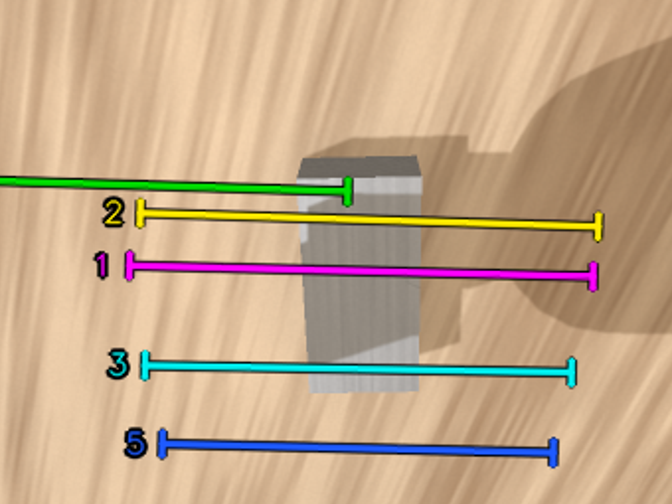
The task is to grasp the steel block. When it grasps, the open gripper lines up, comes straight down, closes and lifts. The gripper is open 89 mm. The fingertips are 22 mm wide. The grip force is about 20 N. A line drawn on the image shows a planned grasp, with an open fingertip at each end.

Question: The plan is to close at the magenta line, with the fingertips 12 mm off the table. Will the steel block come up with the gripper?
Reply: Yes
